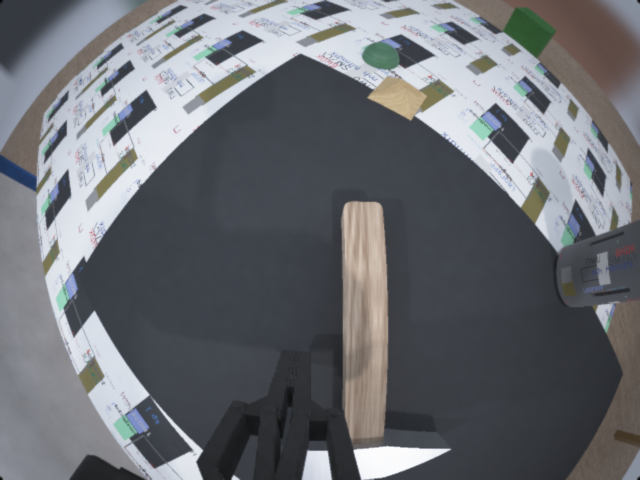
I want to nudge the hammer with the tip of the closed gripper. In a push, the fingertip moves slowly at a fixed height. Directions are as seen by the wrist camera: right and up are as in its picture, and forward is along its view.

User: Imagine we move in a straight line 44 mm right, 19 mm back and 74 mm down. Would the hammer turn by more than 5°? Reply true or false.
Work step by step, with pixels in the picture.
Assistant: The push goes from (296, 361) to (361, 456).
In the picture, it goes mostly down.
The center of mass is at (356, 445).
The push's line passes through the center of mass.
Pushing down, through the center of mass, slides it with almost no turn.
Answer: false

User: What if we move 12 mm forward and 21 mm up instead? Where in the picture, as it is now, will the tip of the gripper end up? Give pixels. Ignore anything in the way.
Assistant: (297, 325)

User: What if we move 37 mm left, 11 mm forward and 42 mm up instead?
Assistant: (240, 293)
